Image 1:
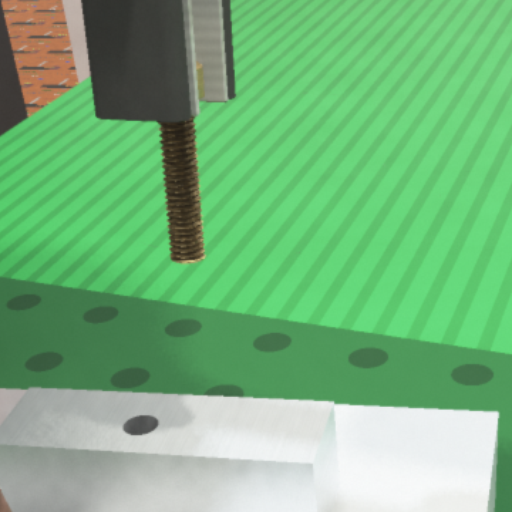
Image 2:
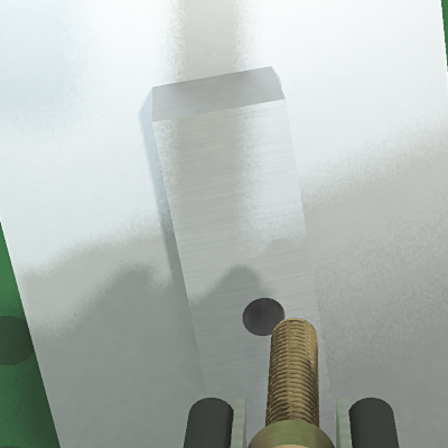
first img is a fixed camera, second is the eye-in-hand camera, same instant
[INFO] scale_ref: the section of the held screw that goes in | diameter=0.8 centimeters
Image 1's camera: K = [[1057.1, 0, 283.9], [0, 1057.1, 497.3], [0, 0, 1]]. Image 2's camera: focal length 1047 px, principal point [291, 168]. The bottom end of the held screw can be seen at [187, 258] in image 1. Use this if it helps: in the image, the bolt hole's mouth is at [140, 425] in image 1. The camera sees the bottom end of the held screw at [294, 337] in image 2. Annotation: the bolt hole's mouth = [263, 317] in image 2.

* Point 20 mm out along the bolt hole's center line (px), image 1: [126, 357]
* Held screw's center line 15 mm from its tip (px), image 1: [182, 190]
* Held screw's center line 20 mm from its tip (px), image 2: [292, 402]
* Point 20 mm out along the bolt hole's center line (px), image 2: [273, 364]
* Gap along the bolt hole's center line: 48 mm
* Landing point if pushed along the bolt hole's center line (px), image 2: [265, 225]
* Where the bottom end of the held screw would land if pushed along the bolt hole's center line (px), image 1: [215, 437]

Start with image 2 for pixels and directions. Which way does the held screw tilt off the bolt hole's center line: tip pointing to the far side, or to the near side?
Far side

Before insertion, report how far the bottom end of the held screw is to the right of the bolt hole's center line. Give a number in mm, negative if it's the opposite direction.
5

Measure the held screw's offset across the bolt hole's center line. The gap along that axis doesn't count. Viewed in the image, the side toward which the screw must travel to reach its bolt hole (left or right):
Left

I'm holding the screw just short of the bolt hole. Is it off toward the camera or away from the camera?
It's off toward the camera.

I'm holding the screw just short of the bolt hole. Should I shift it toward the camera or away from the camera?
I should shift it away from the camera.

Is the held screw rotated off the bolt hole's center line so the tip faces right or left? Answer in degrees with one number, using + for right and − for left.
8

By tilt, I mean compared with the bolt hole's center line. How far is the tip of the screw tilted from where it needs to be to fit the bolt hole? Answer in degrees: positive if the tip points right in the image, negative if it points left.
+8°
